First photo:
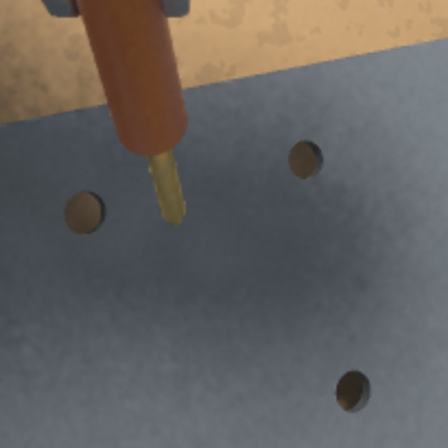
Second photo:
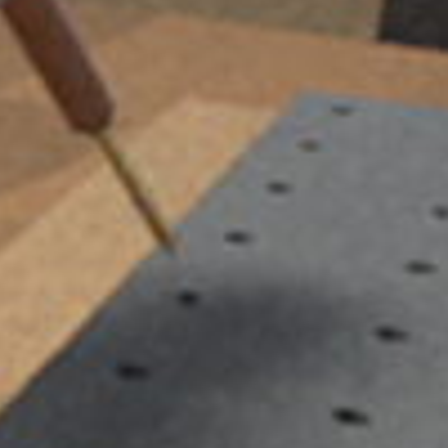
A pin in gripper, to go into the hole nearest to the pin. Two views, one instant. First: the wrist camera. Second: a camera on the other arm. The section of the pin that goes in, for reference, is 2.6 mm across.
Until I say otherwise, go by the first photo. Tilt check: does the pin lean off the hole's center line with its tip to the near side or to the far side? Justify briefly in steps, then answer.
Tip at [177, 225]
30 mm back along its center line: [144, 94]
If it were straight, that would be at [288, 218]
The difference has a component of 117.8 px to the near side
At about 10.37 px/mm, that's 117.8 / 10.37 = 11.4 mm
Its rear end leans asin(11.4 / 30) = 22° that way, so its tip points to the far side
Final answer: far side
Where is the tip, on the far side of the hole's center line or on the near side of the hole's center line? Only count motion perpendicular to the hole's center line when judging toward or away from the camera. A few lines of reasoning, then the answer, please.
The first photo: tip at [177, 225], hole at [85, 212]
The second photo: tip at [177, 258], hole at [132, 371]
Let g be the gap along the axis, d the offset away from the first photo's camera, and s the offset downward in the first photo
s ≈ 2.3 mm
In the first photo it looks 9.9 mm out along the axis: 0.26 g + 0.96 d - 0.03 s = 9.9
In the second photo it looks 16.0 mm out along the axis: 0.91 g + 0.39 d - 0.17 s = 16.0
Solving: g = 15.3 mm, d = 6.2 mm
Final answer: far side
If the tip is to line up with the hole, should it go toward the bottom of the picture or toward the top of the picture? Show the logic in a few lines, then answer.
Tip at [177, 225], hole at [85, 212]
Gap along the axis ≈ 15.6 mm
Pushed straight in, it lands at [134, 228]
Its miss has a component of 19.5 px toward the bottom of the picture
Scale that way ≈ 8.47 px/mm
Offset = 19.5 / 8.47 = 2.3 mm
Final answer: up
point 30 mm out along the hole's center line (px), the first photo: [166, 203]
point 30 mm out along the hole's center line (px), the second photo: [152, 165]
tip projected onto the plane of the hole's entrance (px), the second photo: [166, 360]
